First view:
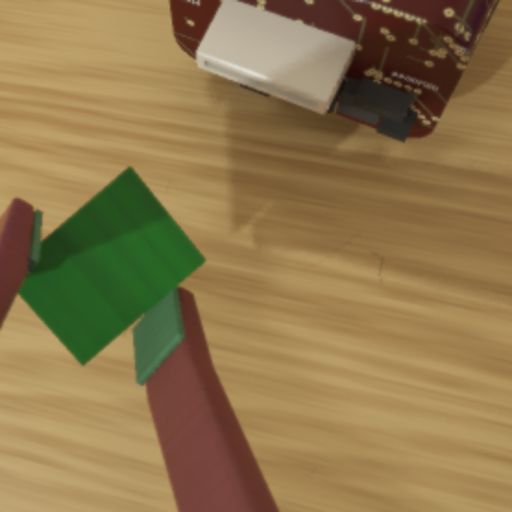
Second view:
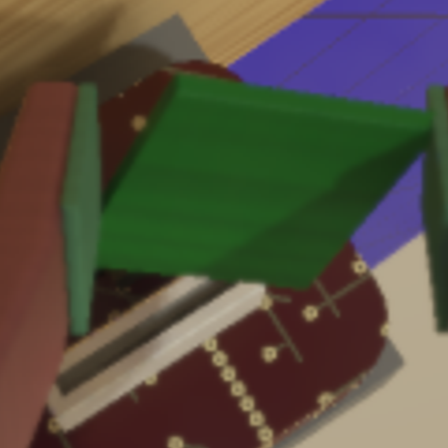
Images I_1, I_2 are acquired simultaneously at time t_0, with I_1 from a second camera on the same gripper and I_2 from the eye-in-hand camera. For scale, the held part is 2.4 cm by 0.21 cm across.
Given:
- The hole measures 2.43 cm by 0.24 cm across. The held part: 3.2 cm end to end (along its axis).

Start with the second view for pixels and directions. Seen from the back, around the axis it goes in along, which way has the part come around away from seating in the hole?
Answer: Clockwise

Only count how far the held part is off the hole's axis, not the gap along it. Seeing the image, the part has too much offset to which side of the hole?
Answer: The right

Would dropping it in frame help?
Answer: Yes

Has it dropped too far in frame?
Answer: No

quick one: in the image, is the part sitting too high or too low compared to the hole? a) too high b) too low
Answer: a

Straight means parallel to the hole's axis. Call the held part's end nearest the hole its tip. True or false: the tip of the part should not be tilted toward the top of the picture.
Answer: False

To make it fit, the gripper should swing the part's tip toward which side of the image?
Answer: Right

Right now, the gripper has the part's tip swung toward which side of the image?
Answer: Left

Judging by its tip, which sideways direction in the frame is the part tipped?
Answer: Left
